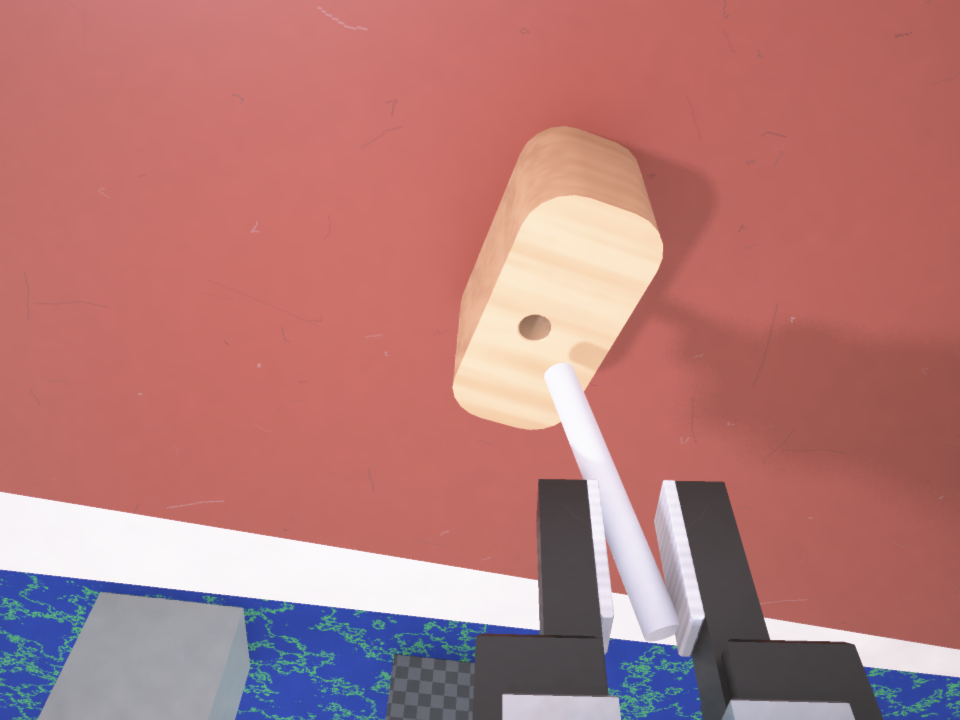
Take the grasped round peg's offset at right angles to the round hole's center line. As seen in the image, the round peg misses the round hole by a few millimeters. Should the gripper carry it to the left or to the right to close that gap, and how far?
To the left, 5.2 mm
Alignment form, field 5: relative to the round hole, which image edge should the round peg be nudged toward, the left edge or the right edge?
Left edge
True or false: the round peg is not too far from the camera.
False
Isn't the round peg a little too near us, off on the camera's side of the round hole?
No
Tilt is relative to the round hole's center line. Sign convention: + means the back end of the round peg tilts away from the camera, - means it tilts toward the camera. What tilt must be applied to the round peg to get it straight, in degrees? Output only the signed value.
-11
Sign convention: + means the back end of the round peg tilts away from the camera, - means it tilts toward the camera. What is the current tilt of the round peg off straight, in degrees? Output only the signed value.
+11
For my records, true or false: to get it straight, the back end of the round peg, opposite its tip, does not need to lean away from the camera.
True
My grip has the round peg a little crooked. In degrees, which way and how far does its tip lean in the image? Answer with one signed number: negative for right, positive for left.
14°
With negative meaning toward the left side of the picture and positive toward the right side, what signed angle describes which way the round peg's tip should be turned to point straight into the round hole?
+14°
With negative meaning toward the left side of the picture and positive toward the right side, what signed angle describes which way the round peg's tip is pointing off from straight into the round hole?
-14°
